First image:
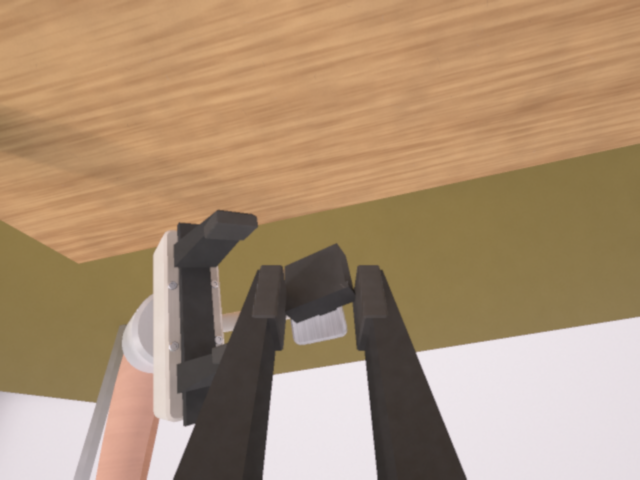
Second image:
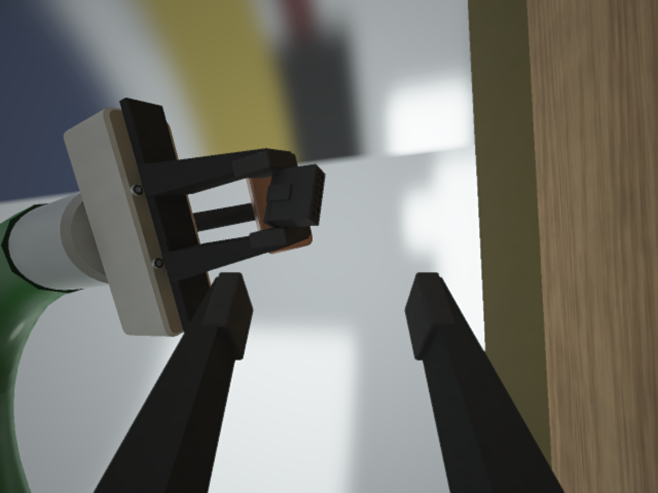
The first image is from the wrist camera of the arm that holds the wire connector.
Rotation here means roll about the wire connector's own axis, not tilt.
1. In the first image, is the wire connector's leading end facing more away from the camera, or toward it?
Away
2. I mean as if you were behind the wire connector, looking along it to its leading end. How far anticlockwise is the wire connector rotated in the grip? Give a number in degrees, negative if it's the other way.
27.6
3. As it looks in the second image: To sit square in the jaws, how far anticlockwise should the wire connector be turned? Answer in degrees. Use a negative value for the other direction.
27.6
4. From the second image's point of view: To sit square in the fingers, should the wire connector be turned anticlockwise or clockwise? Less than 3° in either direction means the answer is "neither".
Anticlockwise
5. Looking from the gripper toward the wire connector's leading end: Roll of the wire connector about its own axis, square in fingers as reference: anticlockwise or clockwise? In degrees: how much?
27.6° anticlockwise
